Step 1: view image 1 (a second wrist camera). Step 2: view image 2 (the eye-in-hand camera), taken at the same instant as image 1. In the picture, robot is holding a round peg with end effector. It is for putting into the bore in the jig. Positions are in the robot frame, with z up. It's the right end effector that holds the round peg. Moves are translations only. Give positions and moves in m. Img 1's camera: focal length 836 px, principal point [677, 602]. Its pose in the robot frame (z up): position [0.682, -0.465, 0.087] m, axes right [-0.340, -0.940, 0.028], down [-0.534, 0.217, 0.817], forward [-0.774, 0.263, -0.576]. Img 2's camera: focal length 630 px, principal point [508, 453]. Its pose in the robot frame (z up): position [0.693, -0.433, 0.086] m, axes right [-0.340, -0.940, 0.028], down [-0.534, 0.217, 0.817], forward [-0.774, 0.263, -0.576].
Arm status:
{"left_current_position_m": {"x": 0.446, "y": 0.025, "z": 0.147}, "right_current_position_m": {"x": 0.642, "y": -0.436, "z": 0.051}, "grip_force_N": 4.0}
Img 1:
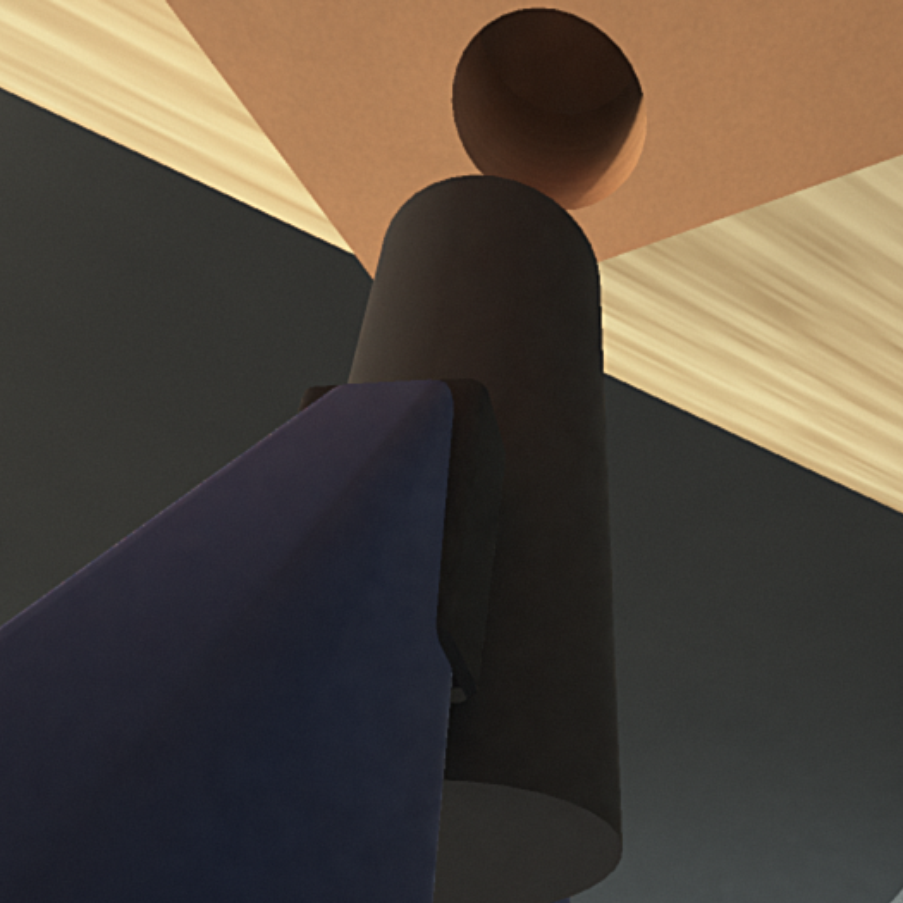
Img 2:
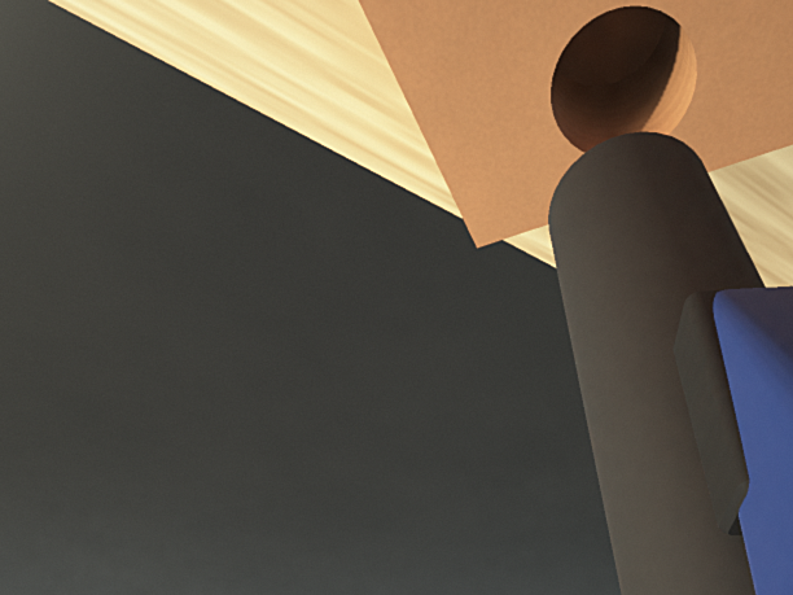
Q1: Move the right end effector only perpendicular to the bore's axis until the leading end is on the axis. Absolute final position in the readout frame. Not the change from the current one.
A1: {"x": 0.641, "y": -0.439, "z": 0.051}

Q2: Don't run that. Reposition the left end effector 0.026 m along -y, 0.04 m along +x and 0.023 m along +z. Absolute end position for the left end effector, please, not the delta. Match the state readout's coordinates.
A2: {"x": 0.486, "y": -0.001, "z": 0.170}
